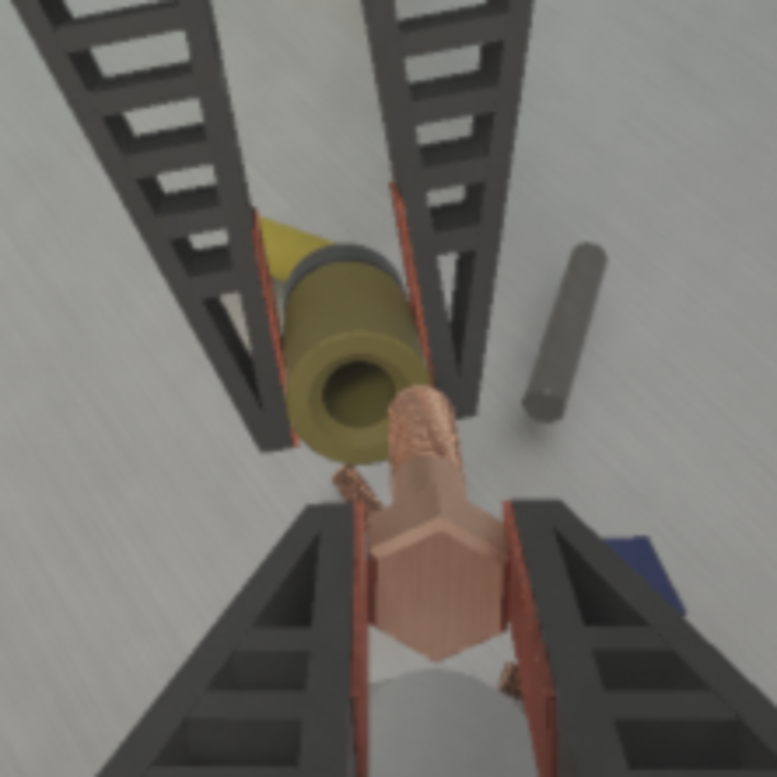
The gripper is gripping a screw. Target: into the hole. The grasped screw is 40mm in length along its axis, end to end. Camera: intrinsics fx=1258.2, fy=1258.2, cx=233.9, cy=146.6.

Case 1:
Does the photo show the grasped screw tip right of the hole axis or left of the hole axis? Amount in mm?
right, 6.8 mm
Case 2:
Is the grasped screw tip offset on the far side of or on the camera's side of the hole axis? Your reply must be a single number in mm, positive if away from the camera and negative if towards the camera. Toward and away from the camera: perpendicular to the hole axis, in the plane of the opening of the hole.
+2.5
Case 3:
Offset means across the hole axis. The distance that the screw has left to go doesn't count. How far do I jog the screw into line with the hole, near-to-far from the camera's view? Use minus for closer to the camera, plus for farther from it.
-2.5 mm
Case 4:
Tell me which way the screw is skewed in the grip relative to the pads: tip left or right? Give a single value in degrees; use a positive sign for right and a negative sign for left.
0.0
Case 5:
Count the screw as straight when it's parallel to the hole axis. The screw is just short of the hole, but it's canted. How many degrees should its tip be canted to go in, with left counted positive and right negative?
+3.7°
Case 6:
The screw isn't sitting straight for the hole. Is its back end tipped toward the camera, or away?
Toward
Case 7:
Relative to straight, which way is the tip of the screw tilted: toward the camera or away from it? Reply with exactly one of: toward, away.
away
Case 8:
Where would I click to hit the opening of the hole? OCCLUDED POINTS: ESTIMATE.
[360, 401]
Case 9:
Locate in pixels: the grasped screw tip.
[421, 415]
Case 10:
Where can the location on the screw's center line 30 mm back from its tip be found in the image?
[433, 539]
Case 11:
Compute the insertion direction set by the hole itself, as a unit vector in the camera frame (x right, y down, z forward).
[0.02, -0.26, 0.96]
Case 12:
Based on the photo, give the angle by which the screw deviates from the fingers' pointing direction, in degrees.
0.0 deg
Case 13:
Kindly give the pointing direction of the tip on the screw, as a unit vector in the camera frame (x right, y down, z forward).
[0.11, -0.19, 0.98]
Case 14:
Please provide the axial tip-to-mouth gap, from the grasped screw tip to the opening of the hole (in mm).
1.6 mm
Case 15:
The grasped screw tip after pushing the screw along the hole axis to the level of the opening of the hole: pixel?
[419, 409]
